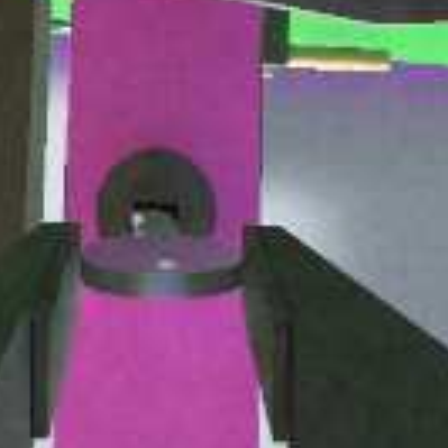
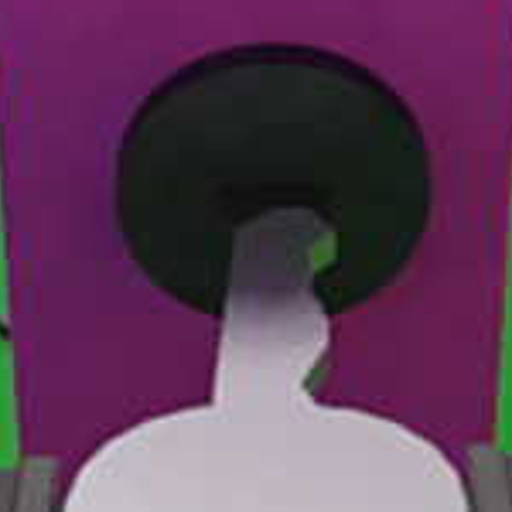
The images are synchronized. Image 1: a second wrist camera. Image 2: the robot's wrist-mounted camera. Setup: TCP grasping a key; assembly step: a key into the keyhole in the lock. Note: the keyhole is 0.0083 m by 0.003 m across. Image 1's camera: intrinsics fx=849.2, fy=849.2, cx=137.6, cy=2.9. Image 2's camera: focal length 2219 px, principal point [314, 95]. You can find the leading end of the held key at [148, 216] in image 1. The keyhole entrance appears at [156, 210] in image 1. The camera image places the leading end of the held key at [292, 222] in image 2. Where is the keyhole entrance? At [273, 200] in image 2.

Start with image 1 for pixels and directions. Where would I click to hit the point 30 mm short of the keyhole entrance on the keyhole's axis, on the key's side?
[154, 231]
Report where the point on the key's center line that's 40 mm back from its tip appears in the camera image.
[163, 271]
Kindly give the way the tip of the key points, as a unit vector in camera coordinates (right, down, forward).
[-0.04, 0.06, 1.00]
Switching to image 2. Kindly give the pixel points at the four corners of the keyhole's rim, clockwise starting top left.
[216, 184], [331, 183], [330, 217], [216, 218]
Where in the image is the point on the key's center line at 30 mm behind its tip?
[270, 481]
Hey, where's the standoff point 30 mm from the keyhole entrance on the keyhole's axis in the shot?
[281, 478]
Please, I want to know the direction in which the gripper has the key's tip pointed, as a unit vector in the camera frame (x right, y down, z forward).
[0.03, -0.46, 0.89]
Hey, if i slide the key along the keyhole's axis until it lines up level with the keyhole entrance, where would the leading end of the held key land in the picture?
[291, 193]
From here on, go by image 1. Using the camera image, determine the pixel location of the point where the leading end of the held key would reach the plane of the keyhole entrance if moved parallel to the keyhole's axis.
[149, 214]
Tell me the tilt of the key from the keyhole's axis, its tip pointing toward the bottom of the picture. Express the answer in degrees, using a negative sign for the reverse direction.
-4
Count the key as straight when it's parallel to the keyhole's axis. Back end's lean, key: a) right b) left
a
